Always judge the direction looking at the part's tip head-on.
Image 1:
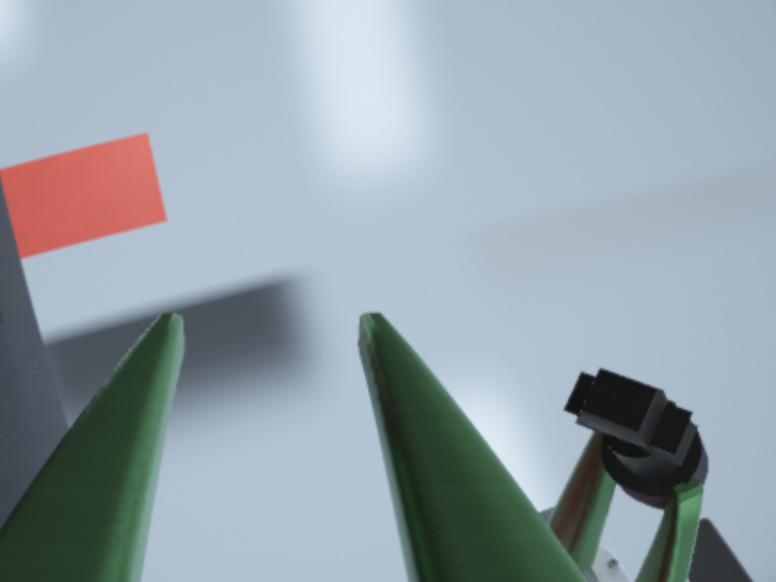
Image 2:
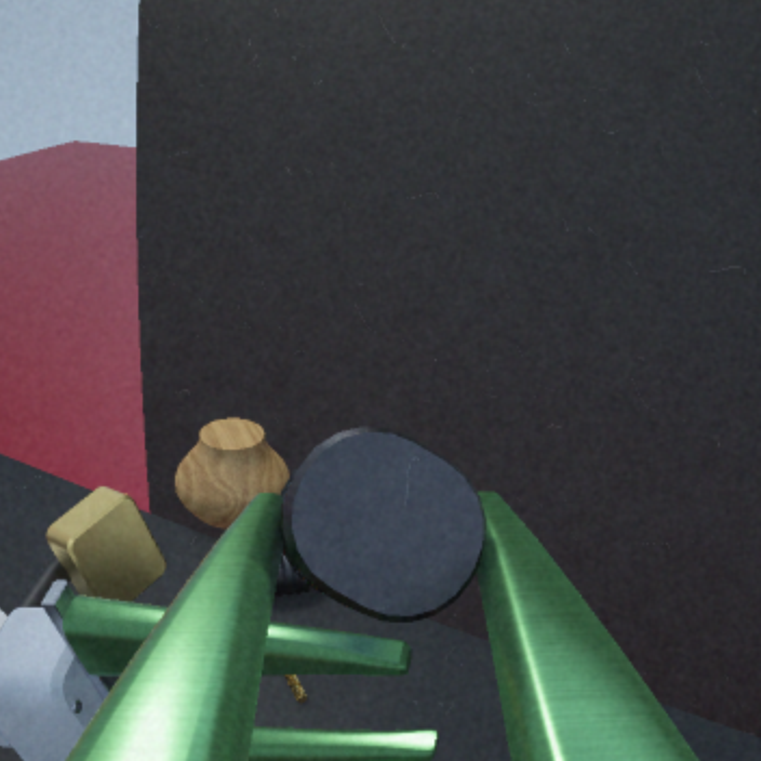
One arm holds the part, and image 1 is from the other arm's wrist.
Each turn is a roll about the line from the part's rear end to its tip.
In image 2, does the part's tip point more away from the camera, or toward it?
away
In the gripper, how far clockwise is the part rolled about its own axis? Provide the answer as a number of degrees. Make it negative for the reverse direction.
-30
